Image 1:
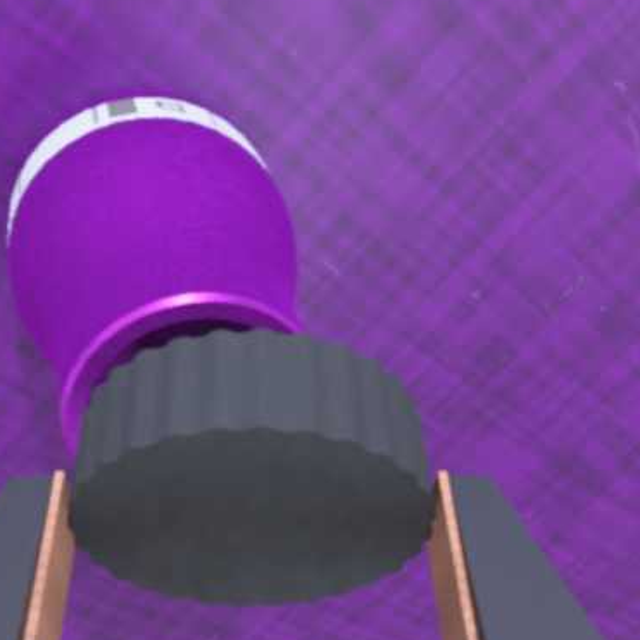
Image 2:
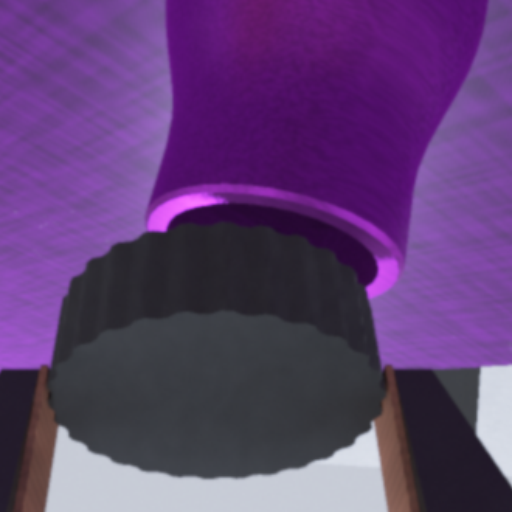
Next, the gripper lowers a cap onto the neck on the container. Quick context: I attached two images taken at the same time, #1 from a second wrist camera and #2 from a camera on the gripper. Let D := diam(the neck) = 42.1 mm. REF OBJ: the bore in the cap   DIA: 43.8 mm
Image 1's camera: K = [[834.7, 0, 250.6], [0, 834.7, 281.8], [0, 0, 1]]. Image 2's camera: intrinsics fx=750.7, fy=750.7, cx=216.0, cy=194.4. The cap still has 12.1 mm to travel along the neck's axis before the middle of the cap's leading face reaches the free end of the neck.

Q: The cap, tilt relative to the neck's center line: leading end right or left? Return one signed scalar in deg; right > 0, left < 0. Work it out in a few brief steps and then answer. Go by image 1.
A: Leading end at [251, 438]
10 mm back along its center line: [251, 500]
If it were straight, that would be at [267, 485]
The difference has a component of 19.9 px left
At about 7.39 px/mm, that's 19.9 / 7.39 = 2.7 mm
Its rear end leans asin(2.7 / 10) = 16° that way, so its leading end points right
Final answer: 16
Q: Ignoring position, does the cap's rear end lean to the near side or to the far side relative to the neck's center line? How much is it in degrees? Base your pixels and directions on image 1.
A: Far side, 14 degrees
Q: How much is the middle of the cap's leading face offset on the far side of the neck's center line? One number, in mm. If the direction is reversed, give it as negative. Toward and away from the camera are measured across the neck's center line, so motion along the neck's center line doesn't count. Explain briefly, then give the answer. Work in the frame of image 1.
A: Image 1: leading end at [251, 438], neck at [196, 412]
Image 2: leading end at [216, 324], neck at [269, 255]
Let g be the gap along the axis, d the offset away from image 1's camera, and s the offset to the right in image 1
s ≈ 6.7 mm
In image 1 it looks 5.8 mm out along the axis: 0.62 g + 0.78 d - 0.03 s = 5.8
In image 2 it looks 12.5 mm out along the axis: 0.92 g - 0.38 d + 0.09 s = 12.5
Solving: g = 12.1 mm, d = -1.9 mm
Final answer: -1.9
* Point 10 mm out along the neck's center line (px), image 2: [257, 313]
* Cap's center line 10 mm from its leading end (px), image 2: [216, 381]
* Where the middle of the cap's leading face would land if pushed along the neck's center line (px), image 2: [232, 255]
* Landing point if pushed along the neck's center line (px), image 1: [234, 389]
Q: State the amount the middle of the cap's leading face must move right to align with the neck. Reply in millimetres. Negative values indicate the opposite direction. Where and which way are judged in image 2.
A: 6.0
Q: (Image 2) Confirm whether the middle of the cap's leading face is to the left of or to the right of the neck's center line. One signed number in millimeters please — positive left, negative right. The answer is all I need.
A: 6.0
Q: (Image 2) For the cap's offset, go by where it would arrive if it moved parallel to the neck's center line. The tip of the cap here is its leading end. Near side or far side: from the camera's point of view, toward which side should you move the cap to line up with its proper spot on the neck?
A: Near side
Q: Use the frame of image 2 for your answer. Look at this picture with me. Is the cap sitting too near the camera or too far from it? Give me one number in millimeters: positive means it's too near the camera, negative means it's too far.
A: -3.7 mm
